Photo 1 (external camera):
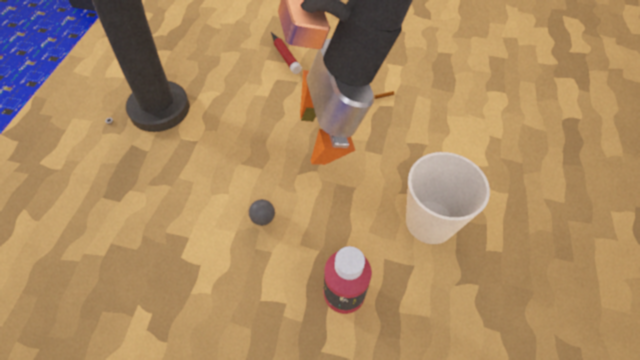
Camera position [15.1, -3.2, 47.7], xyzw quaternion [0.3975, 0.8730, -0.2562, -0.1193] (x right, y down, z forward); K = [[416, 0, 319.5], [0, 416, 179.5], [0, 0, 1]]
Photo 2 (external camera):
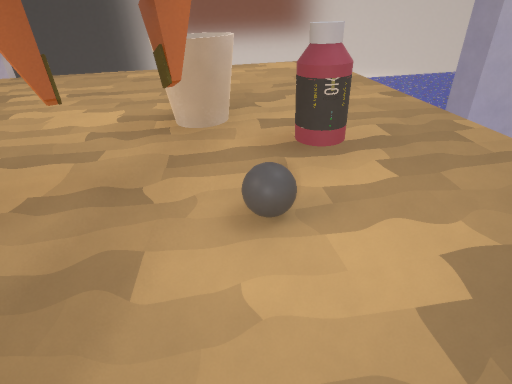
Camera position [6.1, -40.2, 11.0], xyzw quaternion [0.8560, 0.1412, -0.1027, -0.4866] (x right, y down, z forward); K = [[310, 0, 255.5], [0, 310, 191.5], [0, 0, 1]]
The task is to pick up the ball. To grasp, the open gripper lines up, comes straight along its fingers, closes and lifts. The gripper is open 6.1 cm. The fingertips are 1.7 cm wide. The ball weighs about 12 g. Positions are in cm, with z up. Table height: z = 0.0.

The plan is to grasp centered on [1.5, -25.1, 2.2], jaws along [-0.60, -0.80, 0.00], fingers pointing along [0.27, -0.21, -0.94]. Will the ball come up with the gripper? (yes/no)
yes
